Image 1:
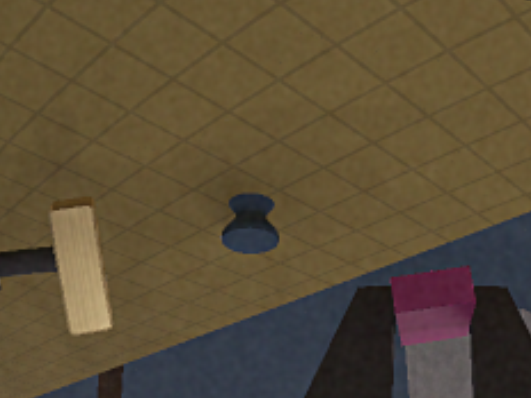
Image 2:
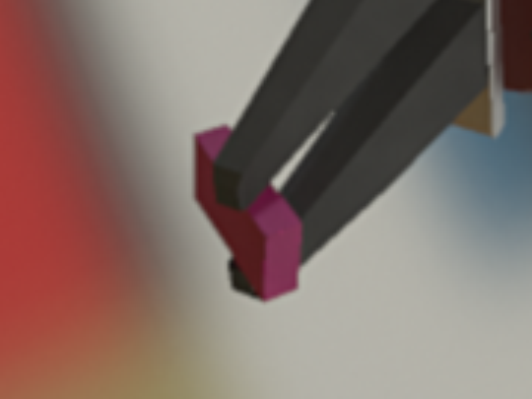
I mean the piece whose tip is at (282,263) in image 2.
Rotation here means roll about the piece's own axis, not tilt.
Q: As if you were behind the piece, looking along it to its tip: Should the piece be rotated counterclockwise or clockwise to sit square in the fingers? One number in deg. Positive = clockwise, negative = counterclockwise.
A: 9.1
